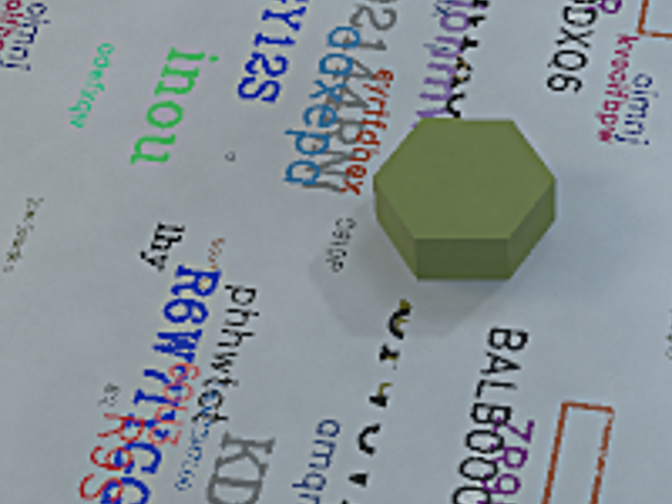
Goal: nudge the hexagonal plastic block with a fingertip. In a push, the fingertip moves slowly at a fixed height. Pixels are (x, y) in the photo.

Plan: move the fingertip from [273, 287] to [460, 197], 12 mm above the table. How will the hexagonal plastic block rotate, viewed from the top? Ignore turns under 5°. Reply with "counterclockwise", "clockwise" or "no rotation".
no rotation
